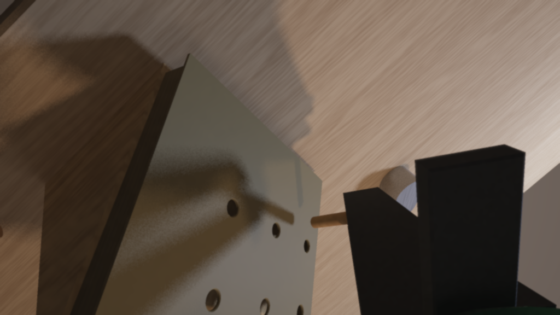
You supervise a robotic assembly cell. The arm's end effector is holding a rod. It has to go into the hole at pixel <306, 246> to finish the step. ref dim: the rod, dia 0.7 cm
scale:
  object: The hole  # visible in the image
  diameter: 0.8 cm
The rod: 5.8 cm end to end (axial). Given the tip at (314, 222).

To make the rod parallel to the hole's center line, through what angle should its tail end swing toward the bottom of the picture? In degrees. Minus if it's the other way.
4
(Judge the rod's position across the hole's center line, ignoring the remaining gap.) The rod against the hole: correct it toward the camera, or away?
away
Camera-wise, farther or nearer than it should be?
Nearer
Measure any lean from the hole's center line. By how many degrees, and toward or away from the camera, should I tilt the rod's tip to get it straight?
21 degrees, toward the camera.
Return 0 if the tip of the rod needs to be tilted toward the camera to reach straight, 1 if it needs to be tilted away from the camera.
0
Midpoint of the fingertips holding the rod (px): (362, 208)
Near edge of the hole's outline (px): (304, 246)
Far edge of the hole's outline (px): (309, 245)
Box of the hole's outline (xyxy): [304, 239, 309, 252]
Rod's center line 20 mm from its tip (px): (339, 218)
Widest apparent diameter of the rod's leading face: 12 px
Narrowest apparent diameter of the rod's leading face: 8 px
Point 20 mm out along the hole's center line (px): (336, 247)
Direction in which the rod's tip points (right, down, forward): [-0.61, 0.26, 0.75]
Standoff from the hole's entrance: 10 mm
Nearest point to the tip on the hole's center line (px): (321, 246)
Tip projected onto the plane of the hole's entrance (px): (299, 222)
